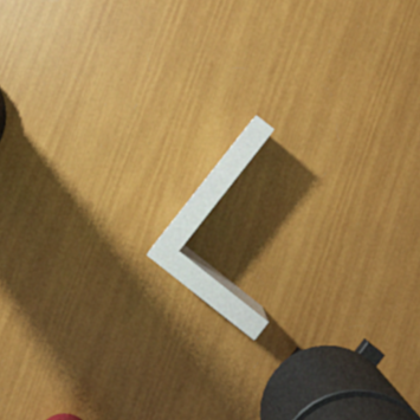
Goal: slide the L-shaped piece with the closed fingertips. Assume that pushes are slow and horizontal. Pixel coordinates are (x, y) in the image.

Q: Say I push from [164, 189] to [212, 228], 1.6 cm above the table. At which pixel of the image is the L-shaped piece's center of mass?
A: [212, 228]

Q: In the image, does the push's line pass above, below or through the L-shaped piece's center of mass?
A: Through it

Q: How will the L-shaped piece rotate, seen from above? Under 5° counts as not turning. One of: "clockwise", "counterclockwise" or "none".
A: none
